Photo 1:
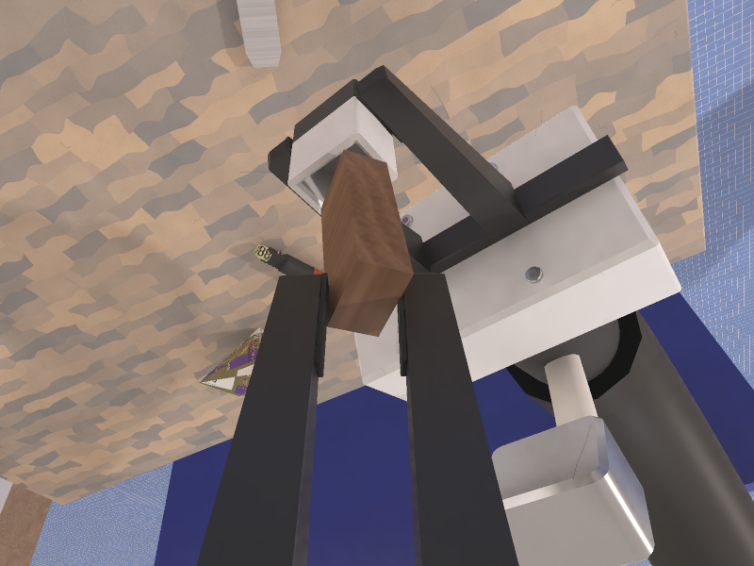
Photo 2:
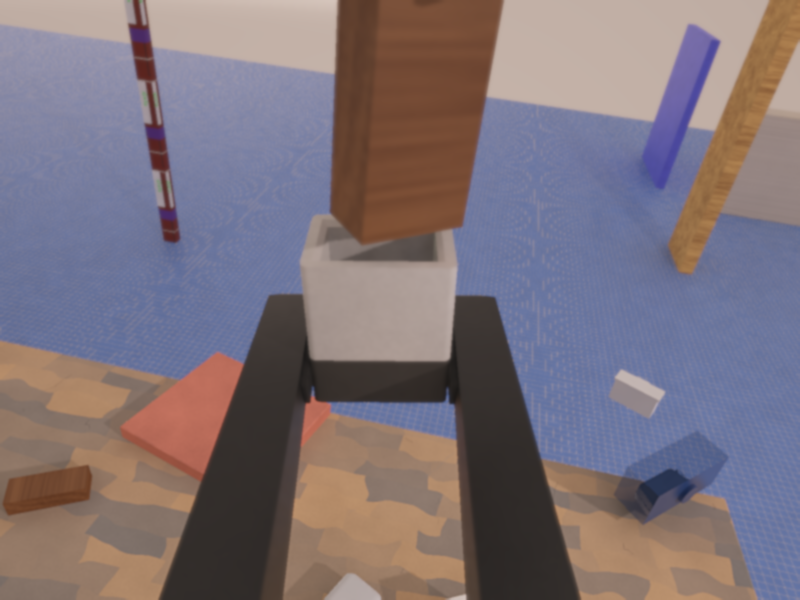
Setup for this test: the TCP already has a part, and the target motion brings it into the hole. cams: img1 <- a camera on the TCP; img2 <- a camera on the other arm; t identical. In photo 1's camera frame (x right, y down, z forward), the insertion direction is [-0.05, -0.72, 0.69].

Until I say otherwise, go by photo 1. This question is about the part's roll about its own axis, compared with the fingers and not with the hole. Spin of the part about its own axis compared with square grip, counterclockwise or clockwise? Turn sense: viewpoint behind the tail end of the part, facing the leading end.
clockwise
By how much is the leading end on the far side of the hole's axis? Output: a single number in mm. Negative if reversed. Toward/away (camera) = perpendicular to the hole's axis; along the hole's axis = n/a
-0.8
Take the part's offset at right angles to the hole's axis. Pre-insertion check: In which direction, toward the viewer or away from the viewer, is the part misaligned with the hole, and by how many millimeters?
Toward the viewer, 0.8 mm
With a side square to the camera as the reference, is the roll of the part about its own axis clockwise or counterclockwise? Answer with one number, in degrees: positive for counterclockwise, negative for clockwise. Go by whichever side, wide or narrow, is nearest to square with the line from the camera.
-27.0
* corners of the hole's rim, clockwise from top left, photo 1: (300, 184), (355, 144), (384, 176), (330, 212)
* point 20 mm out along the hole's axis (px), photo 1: (342, 242)
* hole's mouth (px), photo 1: (342, 180)
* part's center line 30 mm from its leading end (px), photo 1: (365, 280)
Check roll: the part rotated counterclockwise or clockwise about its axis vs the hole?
counterclockwise
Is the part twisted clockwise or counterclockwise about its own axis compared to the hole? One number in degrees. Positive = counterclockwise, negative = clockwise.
30.0
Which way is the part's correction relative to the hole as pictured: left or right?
Left
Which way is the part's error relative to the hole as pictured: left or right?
Right
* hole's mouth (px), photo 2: (380, 239)
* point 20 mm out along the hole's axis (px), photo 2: (378, 86)
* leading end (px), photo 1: (352, 186)
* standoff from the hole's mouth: 3.3 mm
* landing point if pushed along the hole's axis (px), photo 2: (396, 242)
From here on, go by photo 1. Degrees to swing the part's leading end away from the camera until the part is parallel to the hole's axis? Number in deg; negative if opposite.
-4.3
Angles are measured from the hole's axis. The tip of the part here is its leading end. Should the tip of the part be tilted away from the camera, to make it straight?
No
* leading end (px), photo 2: (396, 219)
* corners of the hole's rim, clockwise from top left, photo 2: (327, 221), (435, 222), (438, 258), (318, 257)
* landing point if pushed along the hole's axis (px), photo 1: (352, 177)
